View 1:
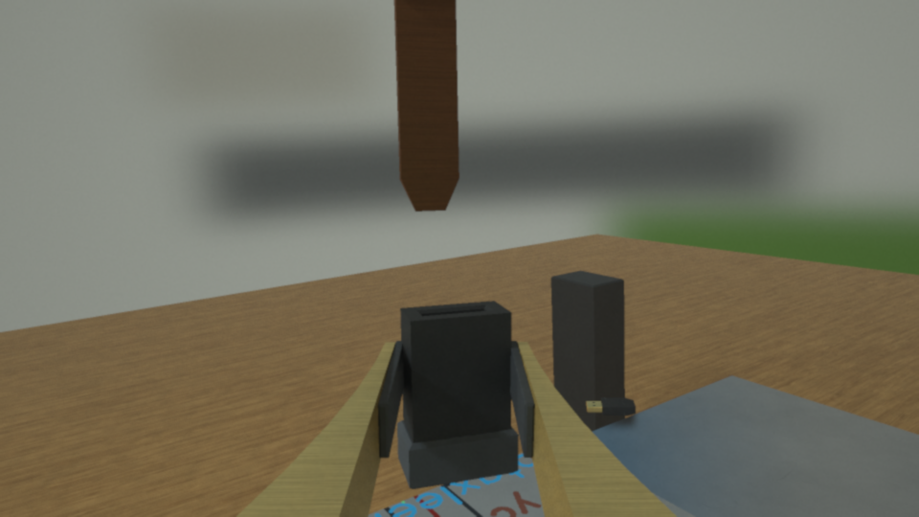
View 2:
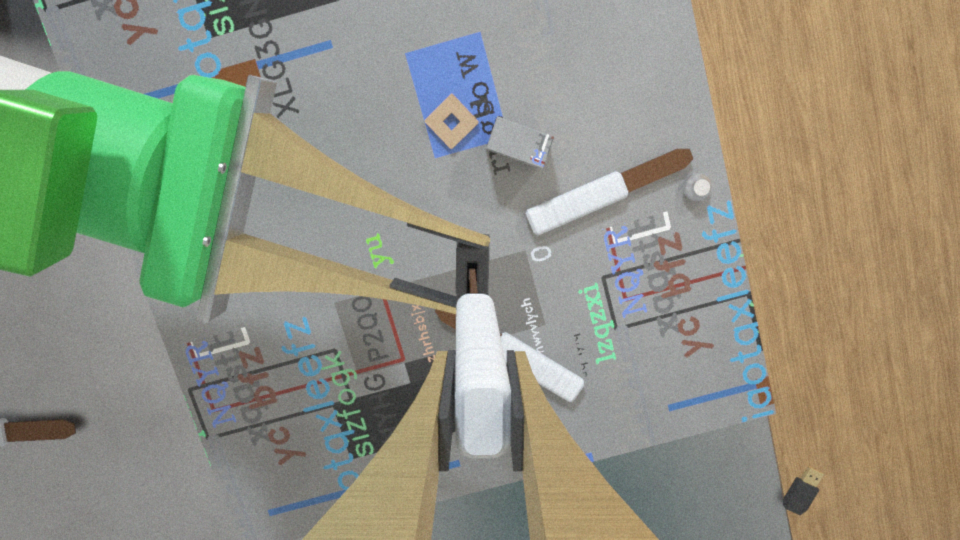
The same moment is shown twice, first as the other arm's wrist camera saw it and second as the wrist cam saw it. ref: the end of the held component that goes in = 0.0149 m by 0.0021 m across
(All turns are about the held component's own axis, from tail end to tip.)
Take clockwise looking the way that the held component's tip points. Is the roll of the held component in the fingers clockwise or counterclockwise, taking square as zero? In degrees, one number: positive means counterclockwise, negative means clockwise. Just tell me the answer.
0

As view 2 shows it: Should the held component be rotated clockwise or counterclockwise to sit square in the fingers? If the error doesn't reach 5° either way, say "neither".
neither

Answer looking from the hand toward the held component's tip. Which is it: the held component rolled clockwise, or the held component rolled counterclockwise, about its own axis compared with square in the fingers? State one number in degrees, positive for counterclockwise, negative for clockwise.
0

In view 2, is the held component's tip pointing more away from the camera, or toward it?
away
